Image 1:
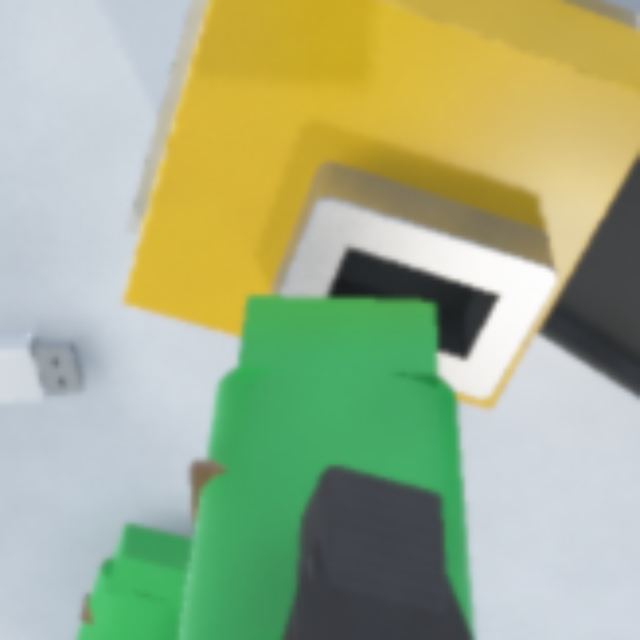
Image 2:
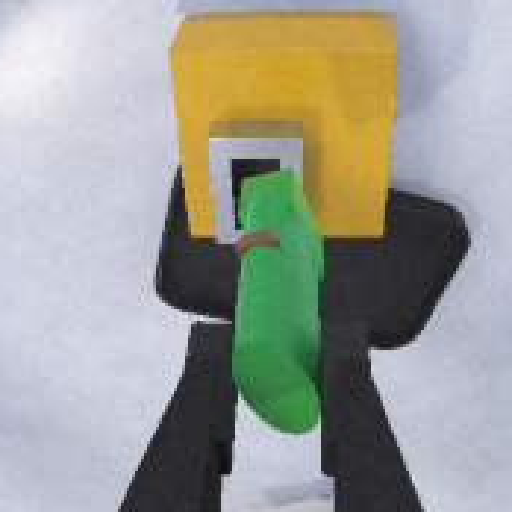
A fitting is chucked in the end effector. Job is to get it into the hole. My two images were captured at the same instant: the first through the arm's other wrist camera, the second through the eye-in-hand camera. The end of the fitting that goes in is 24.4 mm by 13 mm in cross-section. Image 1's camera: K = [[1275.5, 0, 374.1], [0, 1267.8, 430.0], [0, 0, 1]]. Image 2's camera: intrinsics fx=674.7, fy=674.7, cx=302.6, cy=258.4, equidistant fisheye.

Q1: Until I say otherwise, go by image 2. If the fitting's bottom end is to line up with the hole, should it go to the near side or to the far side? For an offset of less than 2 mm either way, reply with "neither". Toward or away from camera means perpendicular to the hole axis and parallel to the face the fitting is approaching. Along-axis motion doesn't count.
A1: Far side
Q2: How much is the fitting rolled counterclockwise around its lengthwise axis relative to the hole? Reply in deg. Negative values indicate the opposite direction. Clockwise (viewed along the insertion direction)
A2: +17
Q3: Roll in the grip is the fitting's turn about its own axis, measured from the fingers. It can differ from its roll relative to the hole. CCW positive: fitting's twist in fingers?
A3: +17°
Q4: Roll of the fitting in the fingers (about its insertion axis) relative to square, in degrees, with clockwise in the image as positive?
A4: -17°
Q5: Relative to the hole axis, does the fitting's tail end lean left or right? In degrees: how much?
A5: 0 degrees
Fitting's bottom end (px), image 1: (339, 336)
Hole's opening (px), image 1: (409, 305)
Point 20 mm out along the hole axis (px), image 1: (412, 386)
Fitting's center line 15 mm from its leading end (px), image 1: (336, 407)
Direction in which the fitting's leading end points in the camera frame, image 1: [0.00, -0.66, 0.75]
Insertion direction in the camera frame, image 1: [0.00, -0.66, 0.75]
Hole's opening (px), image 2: (256, 195)
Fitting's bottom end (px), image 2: (284, 208)
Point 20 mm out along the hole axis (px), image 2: (252, 237)
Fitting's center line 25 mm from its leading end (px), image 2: (281, 275)
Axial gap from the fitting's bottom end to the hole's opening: 25.7 mm
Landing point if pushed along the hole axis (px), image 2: (286, 154)
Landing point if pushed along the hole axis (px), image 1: (342, 232)
